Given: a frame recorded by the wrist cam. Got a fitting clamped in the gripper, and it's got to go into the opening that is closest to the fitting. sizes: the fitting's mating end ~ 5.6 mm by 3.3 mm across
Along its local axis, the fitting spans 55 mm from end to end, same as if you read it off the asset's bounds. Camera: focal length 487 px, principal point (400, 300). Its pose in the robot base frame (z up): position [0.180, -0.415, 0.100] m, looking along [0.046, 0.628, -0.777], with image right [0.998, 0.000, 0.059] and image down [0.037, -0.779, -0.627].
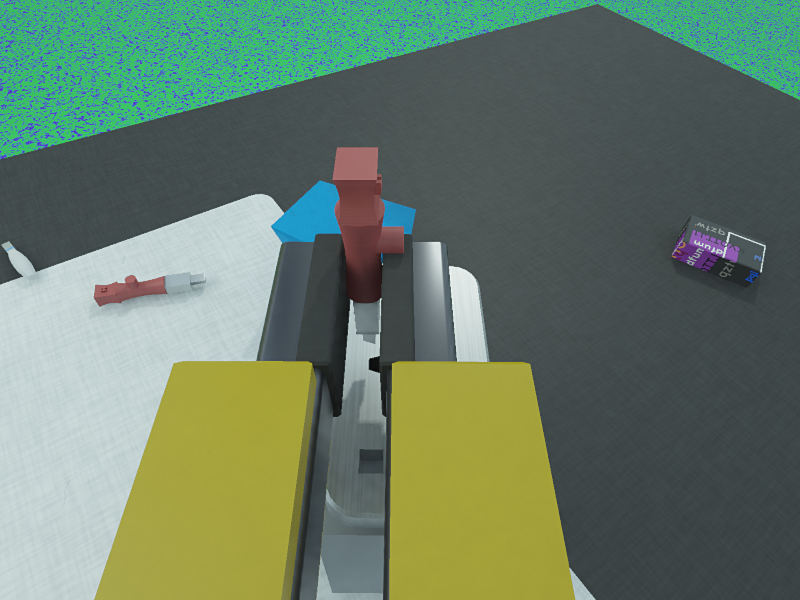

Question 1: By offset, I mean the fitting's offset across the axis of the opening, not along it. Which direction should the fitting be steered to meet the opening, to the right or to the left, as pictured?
It should be steered to the right.

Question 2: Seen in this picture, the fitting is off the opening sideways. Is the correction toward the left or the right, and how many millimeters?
Toward the right, 1.7 mm

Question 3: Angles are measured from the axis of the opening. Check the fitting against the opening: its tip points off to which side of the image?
Right

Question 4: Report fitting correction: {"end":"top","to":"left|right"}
{"end":"top","to":"right"}

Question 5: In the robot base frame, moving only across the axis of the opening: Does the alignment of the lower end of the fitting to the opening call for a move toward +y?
No

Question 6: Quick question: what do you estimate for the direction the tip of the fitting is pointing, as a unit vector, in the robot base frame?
[0.05, 0.01, -1.00]

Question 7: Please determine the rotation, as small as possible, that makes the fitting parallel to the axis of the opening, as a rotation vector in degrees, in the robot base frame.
[0, 3, 0]

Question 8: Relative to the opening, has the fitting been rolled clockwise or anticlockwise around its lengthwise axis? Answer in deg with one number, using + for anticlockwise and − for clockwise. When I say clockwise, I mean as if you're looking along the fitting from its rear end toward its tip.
0

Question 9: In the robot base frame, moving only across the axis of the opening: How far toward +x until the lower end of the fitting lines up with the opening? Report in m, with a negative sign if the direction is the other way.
0.0017

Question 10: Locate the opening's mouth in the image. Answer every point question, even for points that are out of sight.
(375, 364)

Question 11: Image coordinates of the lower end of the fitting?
(369, 335)

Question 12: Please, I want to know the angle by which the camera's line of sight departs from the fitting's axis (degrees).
35

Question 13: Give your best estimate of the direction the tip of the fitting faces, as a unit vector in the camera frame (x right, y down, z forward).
[0.00, 0.62, 0.78]

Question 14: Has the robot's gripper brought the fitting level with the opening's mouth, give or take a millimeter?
No

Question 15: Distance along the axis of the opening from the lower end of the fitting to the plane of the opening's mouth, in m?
0.0095 m

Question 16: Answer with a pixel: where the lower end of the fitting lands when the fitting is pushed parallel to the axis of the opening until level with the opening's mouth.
(369, 354)

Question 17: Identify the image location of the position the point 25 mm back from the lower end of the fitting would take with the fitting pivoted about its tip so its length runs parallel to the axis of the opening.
(370, 273)
